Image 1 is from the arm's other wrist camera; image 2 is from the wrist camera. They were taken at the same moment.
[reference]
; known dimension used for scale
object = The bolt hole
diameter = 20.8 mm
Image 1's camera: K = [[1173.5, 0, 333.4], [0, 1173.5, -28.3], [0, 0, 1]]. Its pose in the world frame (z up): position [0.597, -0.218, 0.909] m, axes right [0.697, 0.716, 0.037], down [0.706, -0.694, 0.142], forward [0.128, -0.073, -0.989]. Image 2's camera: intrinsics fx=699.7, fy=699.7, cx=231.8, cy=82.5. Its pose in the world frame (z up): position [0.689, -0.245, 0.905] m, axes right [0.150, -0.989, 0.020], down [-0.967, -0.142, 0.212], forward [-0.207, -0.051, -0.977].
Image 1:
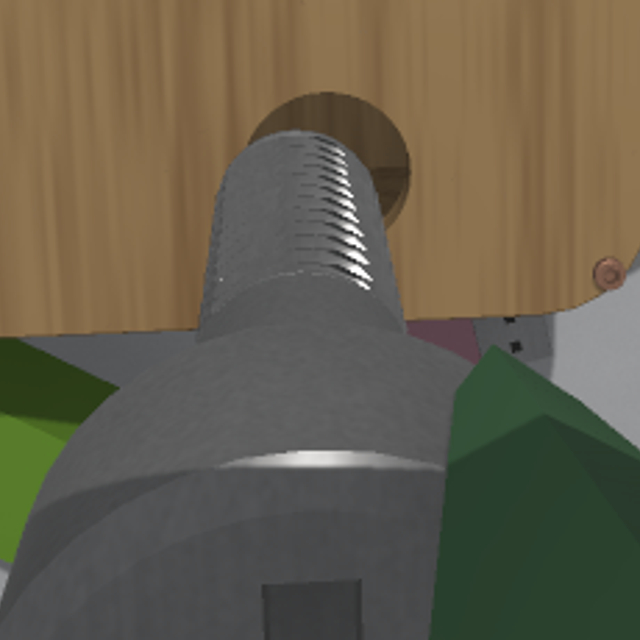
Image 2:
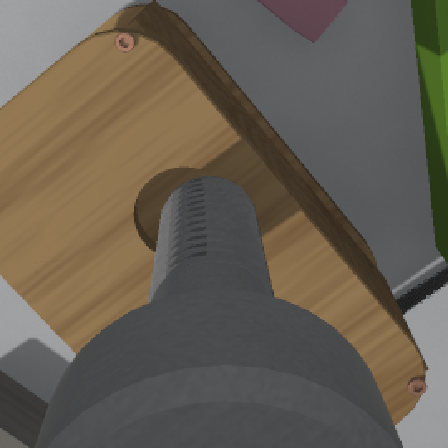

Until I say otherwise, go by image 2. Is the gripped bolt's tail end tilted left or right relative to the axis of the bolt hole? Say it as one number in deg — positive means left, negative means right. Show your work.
Tip at [209, 219]
50 mm back along its center line: [214, 359]
If it were straight, that would be at [204, 369]
The difference has a component of 8.7 px right
At about 7.44 px/mm, that's 8.7 / 7.44 = 1.2 mm
Its tail end leans asin(1.2 / 50) = 1° that way, so its tip points left
Answer: -1
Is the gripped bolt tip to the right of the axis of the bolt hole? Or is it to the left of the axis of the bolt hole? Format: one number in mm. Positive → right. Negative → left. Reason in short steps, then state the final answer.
Tip at [209, 219], bolt hole at [184, 215]
Gap along the axis ≈ 0.5 mm
Pushed straight in, it lands at [209, 218]
Its miss has a component of 24.6 px right
Scale that way ≈ 4.88 px/mm
Offset = 24.6 / 4.88 = 5.0 mm
Answer: +5.0
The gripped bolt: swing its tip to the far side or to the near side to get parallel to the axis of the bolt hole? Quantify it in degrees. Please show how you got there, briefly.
If it were straight, the gripped bolt would be seen about 23° from end-on
It's seen about 22° from end-on
Its tail end leans 23 - 22 = 1° to the near side, so its tip points to the far side
Answer: near side, 1 degree
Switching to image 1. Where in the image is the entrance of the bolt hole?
[326, 174]
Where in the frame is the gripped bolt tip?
[296, 203]
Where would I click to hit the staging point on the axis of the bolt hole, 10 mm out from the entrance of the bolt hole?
[329, 202]
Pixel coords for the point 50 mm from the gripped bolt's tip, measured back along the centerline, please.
[305, 438]
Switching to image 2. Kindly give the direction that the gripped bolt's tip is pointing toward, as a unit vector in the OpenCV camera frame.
[-0.05, -0.18, 0.98]
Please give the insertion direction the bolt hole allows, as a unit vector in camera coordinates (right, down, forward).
[-0.02, -0.21, 0.98]
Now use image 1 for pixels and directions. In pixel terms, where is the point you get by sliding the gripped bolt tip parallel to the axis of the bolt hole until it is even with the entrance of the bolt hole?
[296, 202]
